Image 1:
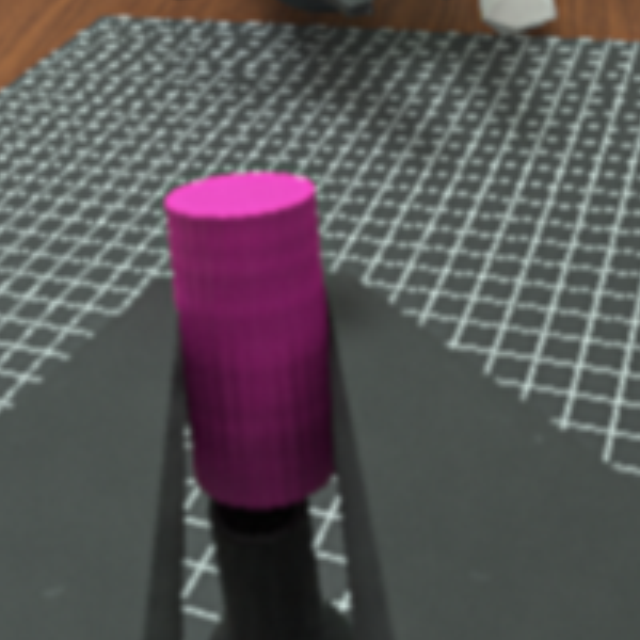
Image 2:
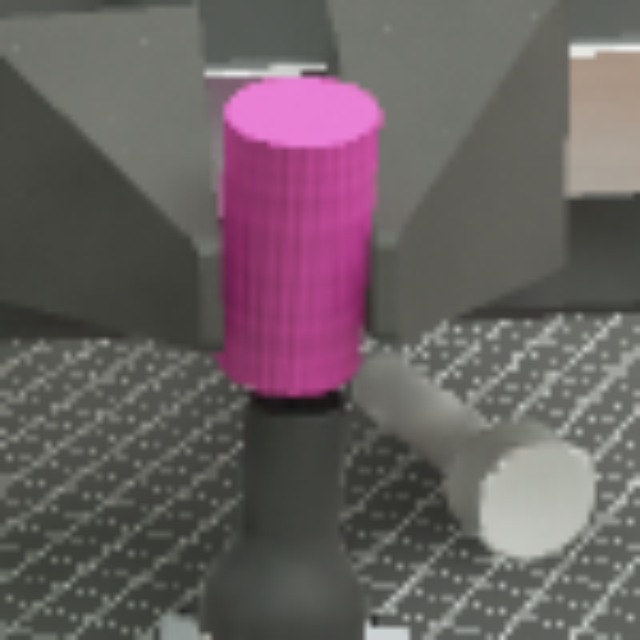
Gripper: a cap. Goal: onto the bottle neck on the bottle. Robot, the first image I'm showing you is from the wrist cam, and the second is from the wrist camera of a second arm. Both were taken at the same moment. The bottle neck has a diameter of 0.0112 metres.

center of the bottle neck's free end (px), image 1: [257, 503]
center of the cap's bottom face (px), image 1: [266, 467]
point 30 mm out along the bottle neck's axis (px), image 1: [221, 270]
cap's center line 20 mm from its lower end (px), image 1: [249, 288]
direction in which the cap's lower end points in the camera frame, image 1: [0.09, 0.99, 0.14]
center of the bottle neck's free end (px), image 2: [298, 399]
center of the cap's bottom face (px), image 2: [287, 356]
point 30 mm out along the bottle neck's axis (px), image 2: [318, 135]
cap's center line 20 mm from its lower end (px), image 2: [296, 197]
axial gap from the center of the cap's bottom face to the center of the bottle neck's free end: 5.0 mm
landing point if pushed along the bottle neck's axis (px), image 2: [284, 398]
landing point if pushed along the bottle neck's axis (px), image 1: [271, 503]
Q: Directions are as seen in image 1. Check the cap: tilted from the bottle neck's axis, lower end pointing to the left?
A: yes
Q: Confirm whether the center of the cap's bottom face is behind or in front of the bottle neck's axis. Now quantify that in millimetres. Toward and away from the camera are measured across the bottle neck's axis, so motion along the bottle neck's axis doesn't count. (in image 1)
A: in front, 0.2 mm
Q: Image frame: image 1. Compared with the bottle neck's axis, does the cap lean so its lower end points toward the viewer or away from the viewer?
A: toward
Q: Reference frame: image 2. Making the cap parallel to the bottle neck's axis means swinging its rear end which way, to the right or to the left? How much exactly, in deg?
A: right, 1 degree
